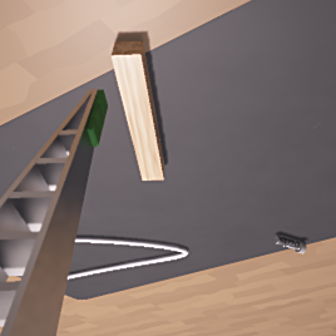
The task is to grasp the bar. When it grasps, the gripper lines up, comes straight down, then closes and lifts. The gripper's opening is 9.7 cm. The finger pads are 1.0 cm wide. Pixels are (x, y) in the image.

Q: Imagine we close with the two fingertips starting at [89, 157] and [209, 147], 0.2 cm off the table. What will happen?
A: It's held firmly, and lifts cleanly.
